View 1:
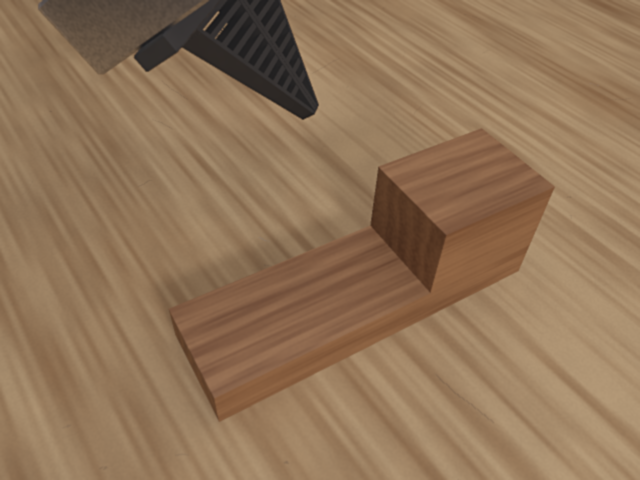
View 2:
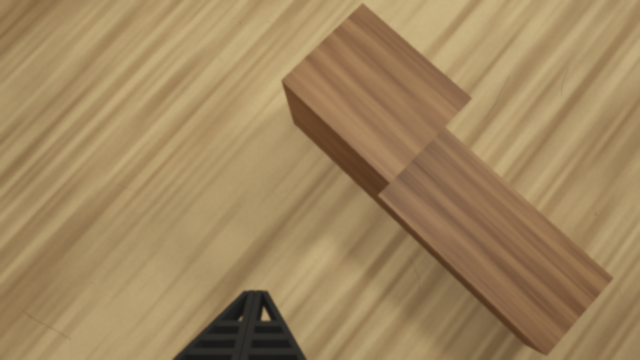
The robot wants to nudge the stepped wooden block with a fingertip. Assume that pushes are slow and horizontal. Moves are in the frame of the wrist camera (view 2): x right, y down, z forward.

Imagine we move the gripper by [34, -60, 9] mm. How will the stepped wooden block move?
It slides, and turns clockwise by about 20° (seen from above).

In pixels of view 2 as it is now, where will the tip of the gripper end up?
[368, 101]

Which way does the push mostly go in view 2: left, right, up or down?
up

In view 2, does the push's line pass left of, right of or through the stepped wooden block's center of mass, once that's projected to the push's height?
Left of it

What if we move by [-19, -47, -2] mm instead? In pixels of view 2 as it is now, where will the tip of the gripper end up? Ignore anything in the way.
[190, 139]

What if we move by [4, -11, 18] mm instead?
[276, 248]

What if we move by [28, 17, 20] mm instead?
[346, 330]

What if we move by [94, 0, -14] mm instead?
[609, 314]

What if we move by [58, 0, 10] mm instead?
[442, 288]

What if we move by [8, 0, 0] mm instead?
[284, 297]
